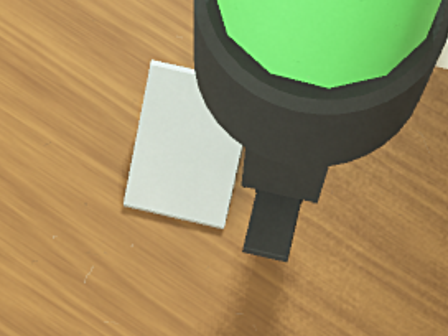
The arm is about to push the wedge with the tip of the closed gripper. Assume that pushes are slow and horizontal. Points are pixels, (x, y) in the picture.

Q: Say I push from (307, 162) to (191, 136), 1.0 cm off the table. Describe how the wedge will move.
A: It slides along with almost no turn.
